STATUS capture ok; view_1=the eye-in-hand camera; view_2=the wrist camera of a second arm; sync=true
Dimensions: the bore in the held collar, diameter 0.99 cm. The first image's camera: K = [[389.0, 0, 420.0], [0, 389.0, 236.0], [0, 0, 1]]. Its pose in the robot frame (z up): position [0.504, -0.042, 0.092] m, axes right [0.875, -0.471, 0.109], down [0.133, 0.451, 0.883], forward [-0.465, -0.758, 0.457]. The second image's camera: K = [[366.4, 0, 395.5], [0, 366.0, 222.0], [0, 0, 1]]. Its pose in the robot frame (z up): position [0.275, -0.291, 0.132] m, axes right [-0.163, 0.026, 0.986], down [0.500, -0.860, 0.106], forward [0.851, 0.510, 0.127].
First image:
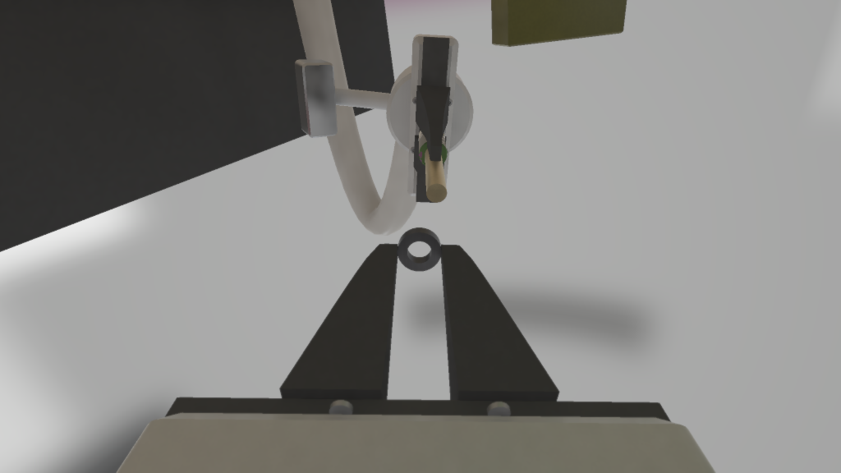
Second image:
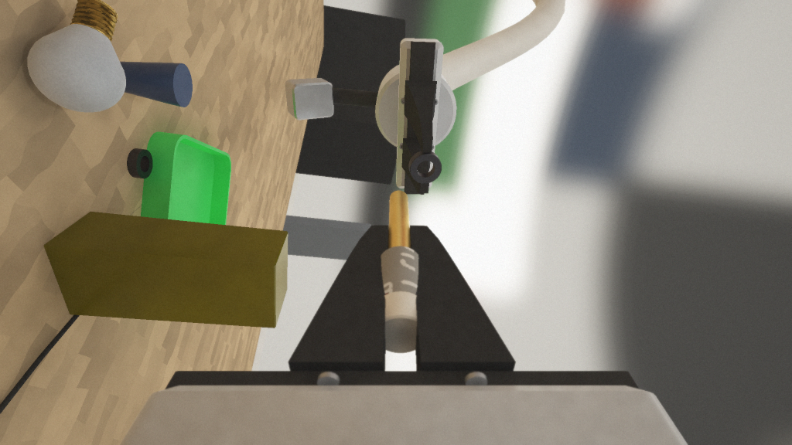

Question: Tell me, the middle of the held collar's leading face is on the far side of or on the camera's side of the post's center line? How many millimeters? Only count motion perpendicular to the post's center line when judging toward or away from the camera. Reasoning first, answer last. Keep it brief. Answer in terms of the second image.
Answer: The second image: leading end at [425, 169], post at [398, 198]
The first image: leading end at [419, 246], post at [436, 193]
Let g be the gap along the axis, d the offset away from the second image's camera, and s the offset to the right in the second image
s ≈ 15.7 mm
In the second image it looks 15.9 mm out along the axis: 0.46 g - 0.88 d + 0.08 s = 15.9
In the first image it looks 21.4 mm out along the axis: 0.41 g + 0.23 d + 0.88 s = 21.4
Solving: g = 21.5 mm, d = -5.4 mm
Answer: 5.4 mm to the camera's side
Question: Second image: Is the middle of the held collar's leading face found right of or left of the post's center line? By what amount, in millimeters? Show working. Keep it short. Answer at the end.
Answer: Leading end at [425, 169], post at [398, 198]
Gap along the axis ≈ 21.6 mm
Pushed straight on, it lands at [429, 186]
Its miss has a component of 31.2 px right
Scale that way ≈ 1.99 px/mm
Offset = 31.2 / 1.99 = 15.7 mm
Answer: 15.7 mm right
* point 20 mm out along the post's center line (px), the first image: [438, 213]
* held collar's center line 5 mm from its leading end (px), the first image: [419, 252]
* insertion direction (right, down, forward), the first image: [0.00, -0.51, 0.86]
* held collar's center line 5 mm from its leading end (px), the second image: [424, 165]
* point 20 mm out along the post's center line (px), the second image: [398, 182]
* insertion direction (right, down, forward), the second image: [0.00, 0.52, -0.86]
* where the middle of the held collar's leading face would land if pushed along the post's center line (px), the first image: [419, 222]
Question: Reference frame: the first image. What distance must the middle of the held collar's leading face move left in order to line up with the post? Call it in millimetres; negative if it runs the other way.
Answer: -8.4
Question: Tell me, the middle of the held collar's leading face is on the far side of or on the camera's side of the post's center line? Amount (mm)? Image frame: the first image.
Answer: 14.3 mm to the far side
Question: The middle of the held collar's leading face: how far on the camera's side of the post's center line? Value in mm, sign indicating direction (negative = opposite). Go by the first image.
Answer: -14.3
